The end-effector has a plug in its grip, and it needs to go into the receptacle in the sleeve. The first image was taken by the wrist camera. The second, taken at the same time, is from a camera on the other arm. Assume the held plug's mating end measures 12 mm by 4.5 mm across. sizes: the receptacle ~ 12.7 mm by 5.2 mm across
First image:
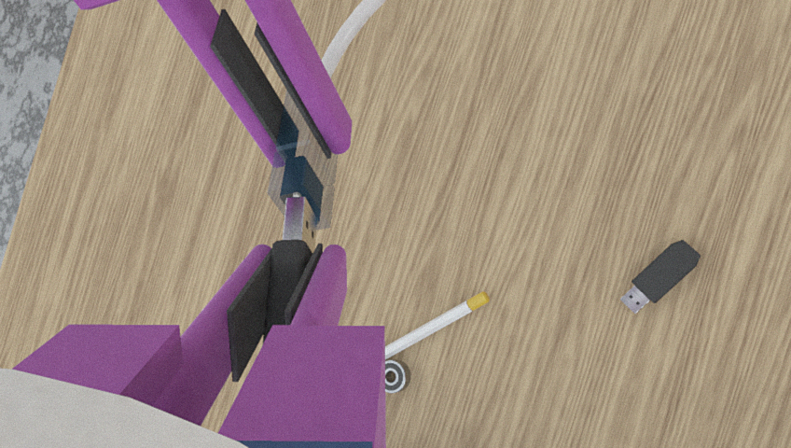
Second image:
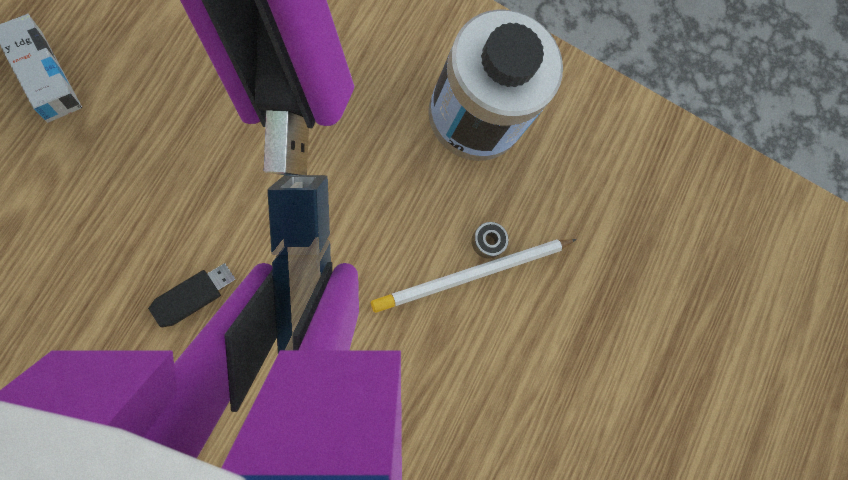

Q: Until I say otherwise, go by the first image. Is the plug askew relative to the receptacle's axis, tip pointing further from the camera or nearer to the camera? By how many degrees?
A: nearer, 12 degrees
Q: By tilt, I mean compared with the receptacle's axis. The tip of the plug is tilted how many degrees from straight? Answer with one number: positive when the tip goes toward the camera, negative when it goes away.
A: +12°
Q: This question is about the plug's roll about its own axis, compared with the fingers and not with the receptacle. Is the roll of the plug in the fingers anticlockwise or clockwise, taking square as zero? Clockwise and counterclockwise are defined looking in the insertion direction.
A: anticlockwise
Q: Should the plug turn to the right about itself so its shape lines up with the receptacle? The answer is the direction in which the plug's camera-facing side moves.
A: no
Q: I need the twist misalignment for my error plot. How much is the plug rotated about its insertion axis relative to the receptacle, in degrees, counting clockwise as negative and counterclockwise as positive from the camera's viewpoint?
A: -11°
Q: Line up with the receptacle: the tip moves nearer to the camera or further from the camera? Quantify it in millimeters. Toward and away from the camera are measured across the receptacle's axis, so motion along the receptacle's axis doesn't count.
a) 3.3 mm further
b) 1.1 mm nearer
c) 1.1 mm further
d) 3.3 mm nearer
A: a
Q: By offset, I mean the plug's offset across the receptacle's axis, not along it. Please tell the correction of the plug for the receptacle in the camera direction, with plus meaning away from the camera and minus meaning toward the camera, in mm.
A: +3.3 mm
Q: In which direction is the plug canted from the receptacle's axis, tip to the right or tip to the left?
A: left
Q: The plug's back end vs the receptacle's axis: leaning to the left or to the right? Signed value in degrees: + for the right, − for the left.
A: 3
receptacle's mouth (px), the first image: (299, 210)
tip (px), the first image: (302, 208)
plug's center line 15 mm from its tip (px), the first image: (297, 267)
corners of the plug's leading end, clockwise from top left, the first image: (285, 196), (305, 195), (317, 219), (299, 219)
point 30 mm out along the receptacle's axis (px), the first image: (284, 318)
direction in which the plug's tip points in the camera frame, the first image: [0.01, -0.91, 0.42]
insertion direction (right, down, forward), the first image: [0.02, -0.80, 0.60]
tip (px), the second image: (285, 174)
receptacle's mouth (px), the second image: (299, 182)
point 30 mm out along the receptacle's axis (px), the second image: (291, 27)
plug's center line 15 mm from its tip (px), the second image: (289, 98)
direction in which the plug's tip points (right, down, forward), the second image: [-0.06, 1.00, 0.07]
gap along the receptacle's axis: 2.0 mm
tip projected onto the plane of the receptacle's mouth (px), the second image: (286, 184)
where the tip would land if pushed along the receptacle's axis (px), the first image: (303, 202)
